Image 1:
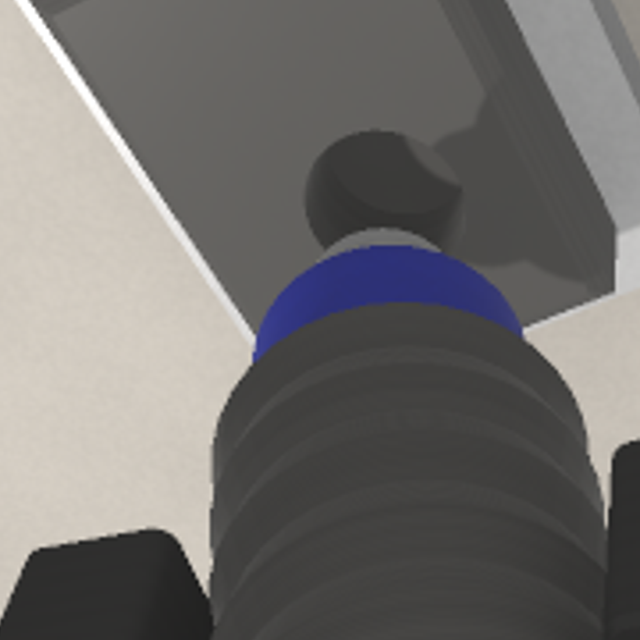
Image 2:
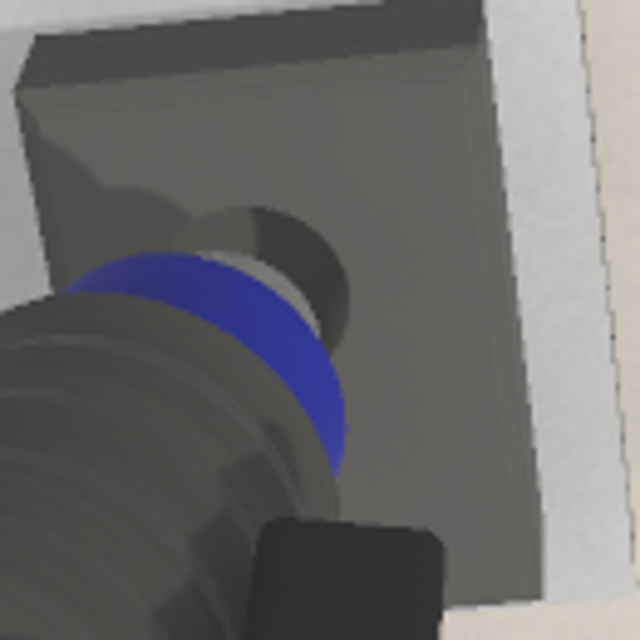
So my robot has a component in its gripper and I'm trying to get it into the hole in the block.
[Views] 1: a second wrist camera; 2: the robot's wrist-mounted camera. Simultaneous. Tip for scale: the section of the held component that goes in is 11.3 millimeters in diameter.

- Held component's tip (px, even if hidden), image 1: (383, 297)
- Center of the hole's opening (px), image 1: (385, 208)
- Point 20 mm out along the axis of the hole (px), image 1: (353, 351)
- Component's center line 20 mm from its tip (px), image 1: (400, 446)
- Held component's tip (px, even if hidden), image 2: (231, 338)
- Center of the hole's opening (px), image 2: (251, 299)
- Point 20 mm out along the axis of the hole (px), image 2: (224, 437)
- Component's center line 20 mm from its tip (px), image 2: (138, 477)
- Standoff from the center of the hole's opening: 10 mm
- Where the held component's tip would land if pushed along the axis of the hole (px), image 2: (245, 272)
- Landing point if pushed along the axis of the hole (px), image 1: (398, 228)

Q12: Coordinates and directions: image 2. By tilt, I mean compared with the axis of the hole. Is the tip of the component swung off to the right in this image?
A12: Yes.

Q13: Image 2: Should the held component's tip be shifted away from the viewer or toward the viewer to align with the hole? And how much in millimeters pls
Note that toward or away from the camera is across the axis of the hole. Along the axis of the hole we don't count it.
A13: 2 mm away

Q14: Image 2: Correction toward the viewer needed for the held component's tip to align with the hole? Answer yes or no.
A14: No

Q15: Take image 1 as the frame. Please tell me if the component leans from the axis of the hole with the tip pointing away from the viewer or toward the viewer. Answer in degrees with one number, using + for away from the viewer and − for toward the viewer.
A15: 5

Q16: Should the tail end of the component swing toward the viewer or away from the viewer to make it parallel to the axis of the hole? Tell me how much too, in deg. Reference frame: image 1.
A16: 5 degrees away
